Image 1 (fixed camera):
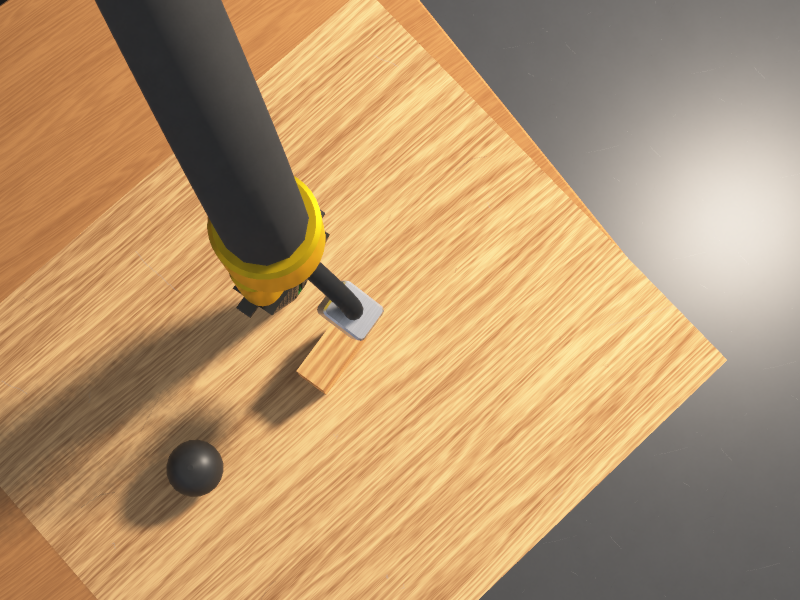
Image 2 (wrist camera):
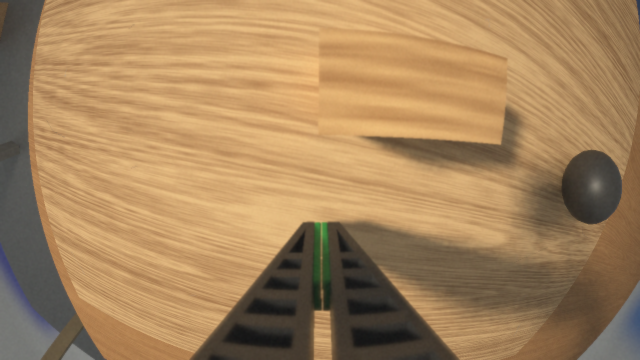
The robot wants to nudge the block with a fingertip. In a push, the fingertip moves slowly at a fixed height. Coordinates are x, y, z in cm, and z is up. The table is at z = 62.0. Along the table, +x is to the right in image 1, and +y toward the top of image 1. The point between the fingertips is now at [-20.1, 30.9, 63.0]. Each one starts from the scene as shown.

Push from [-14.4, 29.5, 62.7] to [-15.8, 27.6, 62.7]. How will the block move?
It slides along with almost no turn.

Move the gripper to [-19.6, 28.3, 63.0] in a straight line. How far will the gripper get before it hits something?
All the way

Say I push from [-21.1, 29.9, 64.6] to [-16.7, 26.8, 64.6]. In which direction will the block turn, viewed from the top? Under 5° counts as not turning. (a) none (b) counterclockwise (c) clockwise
c

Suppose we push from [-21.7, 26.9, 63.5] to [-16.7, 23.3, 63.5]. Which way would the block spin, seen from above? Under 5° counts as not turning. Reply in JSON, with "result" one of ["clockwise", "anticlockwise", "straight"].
{"result": "anticlockwise"}

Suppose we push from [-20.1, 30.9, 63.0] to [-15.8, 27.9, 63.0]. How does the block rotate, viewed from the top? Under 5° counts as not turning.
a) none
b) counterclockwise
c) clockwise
c

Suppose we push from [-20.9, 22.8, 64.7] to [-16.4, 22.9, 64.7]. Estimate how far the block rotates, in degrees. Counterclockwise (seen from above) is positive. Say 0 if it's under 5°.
26

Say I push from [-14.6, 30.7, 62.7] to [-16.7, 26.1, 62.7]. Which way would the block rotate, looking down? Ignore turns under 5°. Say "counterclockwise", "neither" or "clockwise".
neither

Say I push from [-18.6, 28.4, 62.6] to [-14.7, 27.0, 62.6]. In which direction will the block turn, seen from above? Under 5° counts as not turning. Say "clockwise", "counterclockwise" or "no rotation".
clockwise

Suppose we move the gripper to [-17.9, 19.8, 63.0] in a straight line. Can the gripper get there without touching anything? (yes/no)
no

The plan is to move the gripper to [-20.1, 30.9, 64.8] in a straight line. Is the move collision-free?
Yes.

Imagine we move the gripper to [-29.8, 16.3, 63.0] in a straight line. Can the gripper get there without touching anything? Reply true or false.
false

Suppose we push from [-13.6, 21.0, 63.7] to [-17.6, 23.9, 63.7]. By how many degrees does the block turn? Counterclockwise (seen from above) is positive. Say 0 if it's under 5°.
-26

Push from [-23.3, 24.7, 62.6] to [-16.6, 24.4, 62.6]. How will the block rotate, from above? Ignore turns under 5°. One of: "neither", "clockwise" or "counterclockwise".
counterclockwise
